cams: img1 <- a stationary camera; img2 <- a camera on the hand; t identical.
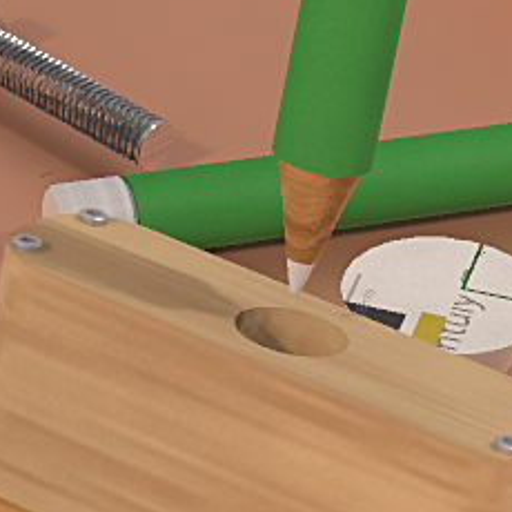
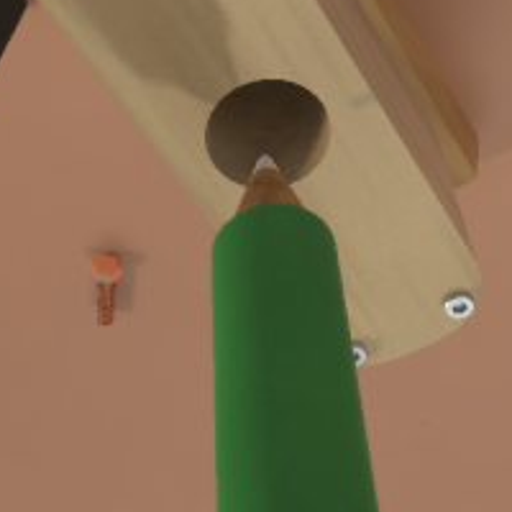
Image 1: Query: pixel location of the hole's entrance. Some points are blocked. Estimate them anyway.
(291, 331)
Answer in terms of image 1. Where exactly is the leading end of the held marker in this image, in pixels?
(294, 291)
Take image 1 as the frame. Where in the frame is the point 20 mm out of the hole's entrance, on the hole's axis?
(317, 209)
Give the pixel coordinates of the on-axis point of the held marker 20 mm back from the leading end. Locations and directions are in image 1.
(319, 168)
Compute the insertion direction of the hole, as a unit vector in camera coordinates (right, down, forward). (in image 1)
[-0.19, 0.91, 0.36]
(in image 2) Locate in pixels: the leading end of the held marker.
(264, 159)
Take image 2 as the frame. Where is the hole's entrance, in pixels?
(267, 136)
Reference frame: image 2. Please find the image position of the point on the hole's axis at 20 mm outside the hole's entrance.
(276, 218)
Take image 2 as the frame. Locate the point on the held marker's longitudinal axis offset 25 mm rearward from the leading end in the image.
(274, 271)
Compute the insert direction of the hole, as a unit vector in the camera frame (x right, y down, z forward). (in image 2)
[0.03, -0.67, 0.74]
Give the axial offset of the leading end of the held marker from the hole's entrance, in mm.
6.5
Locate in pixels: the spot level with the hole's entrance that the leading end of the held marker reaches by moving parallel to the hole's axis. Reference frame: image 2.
(262, 134)
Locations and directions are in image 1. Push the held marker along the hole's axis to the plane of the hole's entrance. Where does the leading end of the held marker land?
(286, 331)
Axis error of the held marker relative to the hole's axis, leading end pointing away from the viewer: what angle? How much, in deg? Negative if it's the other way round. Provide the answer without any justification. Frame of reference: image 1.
-0.2
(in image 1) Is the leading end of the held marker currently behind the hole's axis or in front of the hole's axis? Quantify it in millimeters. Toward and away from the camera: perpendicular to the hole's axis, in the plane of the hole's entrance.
0.2 mm in front
